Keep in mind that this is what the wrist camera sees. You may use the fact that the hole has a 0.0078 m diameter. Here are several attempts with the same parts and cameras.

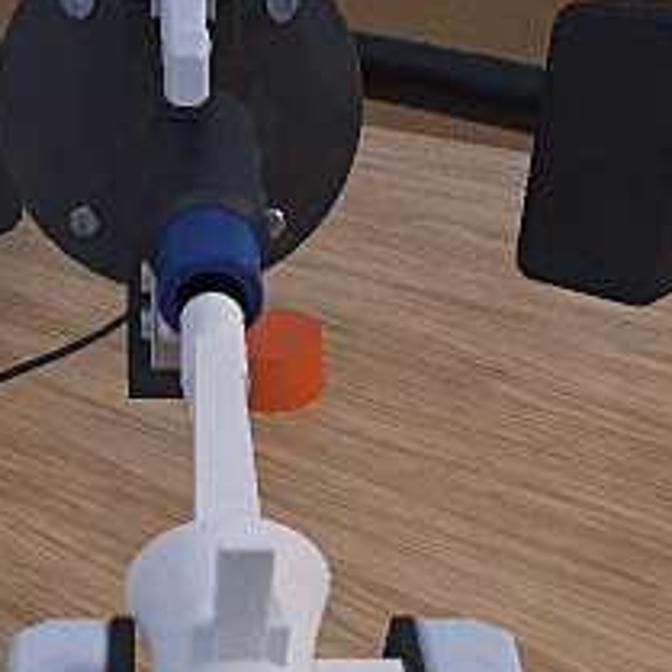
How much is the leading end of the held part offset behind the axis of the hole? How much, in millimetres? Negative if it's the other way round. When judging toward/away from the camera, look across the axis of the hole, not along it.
0
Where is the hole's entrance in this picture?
[210, 301]

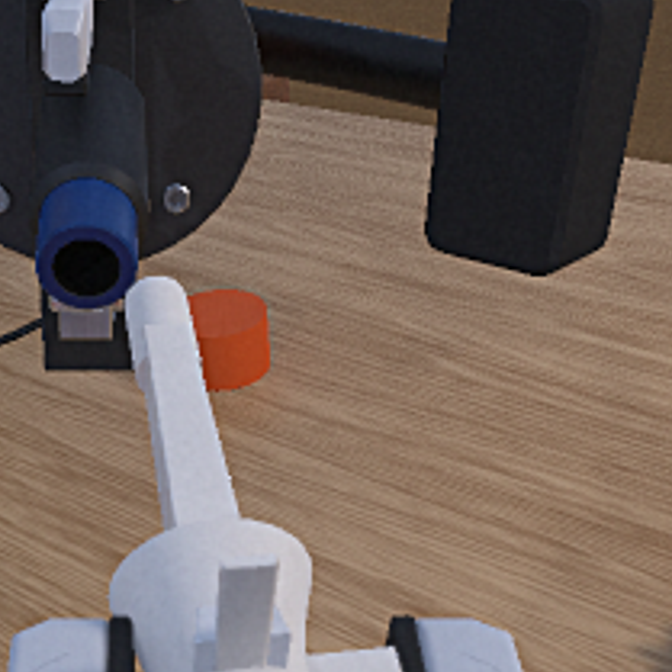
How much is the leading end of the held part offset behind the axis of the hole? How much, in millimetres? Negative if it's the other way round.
-4
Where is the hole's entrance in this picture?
[86, 268]

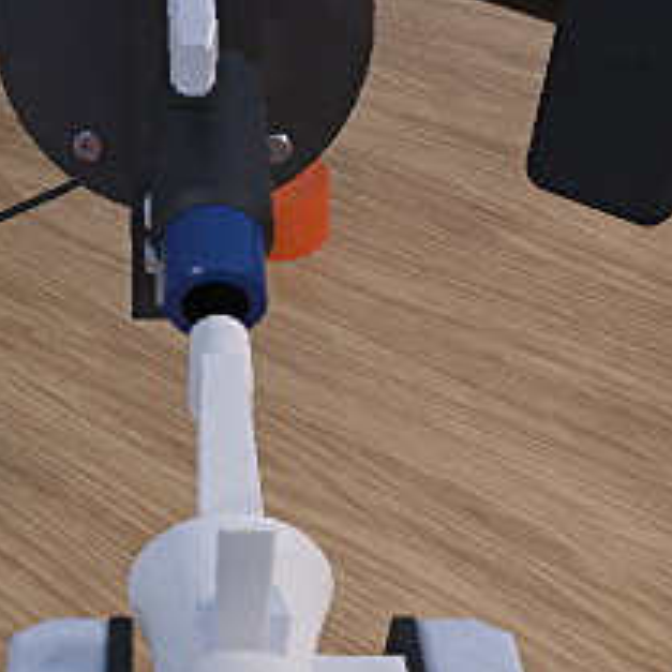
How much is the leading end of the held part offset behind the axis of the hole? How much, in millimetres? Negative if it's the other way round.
0
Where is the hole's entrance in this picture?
[215, 306]

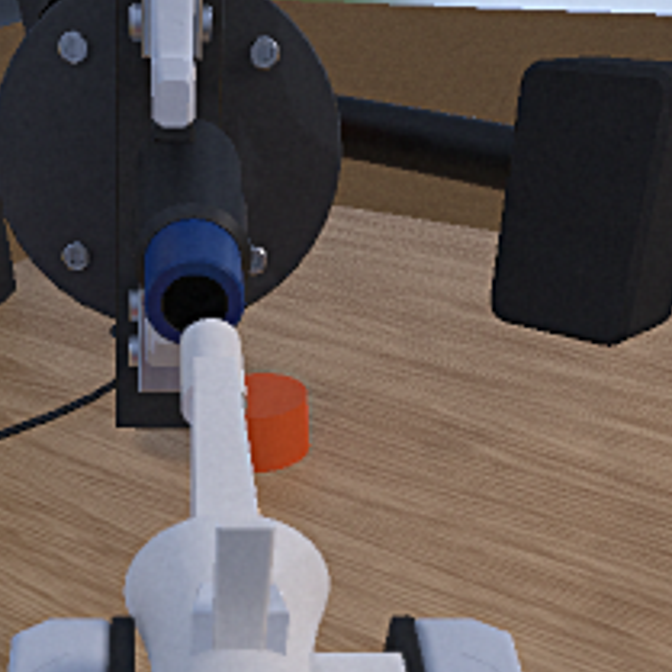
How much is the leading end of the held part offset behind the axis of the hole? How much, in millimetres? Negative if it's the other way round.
0
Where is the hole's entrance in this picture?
[194, 305]

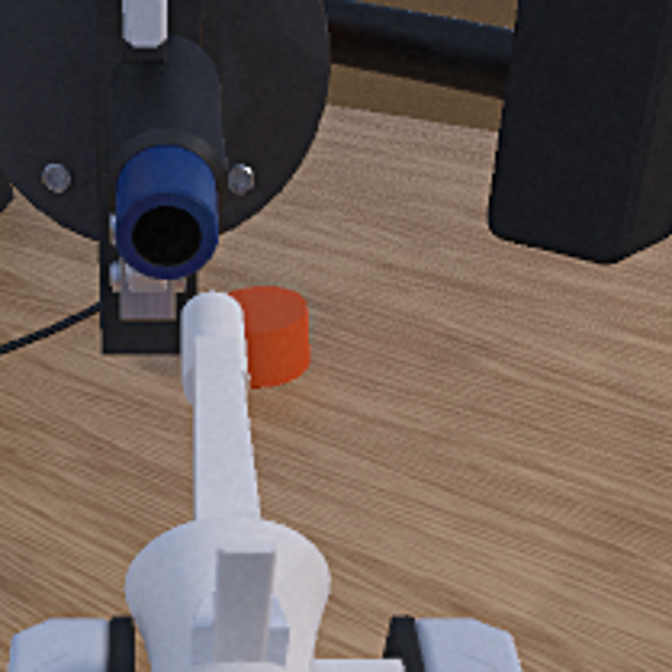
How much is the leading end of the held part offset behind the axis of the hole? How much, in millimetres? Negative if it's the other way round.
+4
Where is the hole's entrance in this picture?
[166, 237]

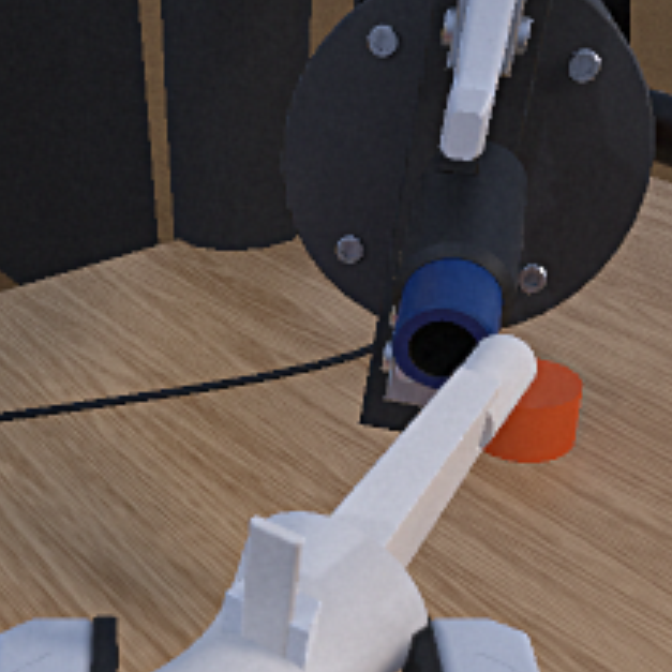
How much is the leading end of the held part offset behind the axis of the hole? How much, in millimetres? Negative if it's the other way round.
-5
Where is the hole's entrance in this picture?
[442, 350]

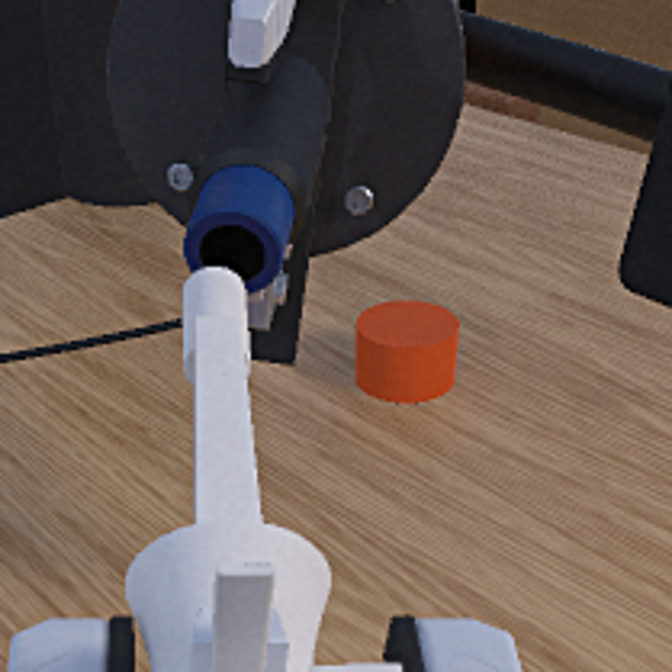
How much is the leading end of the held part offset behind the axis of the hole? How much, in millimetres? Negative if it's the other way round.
-3
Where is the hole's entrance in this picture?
[232, 254]

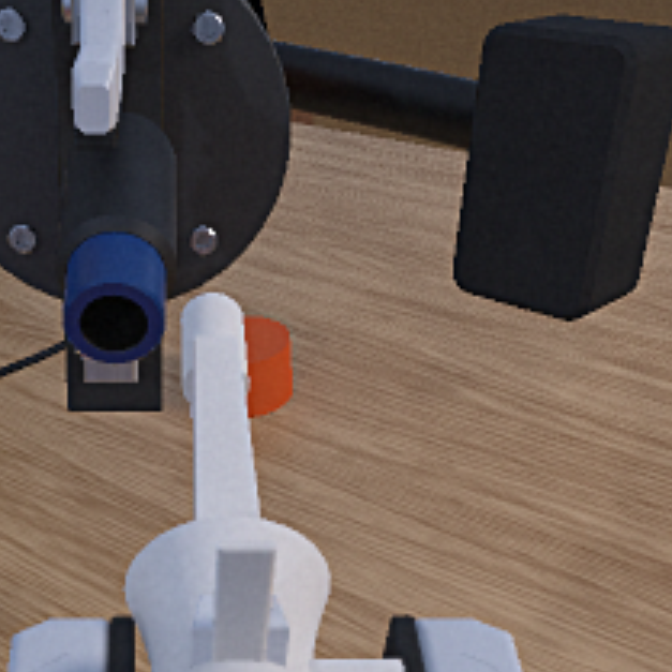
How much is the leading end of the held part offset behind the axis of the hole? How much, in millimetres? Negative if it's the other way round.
-5
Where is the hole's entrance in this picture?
[113, 324]
